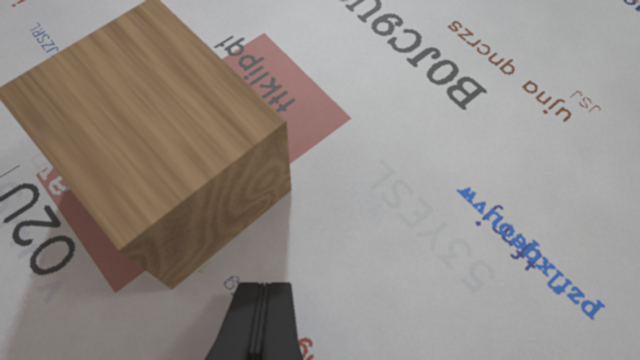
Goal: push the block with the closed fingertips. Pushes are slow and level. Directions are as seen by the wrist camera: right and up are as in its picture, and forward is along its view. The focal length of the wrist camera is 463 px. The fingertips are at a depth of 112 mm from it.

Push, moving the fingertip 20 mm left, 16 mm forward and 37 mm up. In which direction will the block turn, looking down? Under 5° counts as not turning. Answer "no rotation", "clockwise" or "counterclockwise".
counterclockwise

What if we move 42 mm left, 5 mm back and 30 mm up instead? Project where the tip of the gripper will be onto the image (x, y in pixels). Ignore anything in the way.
(79, 176)
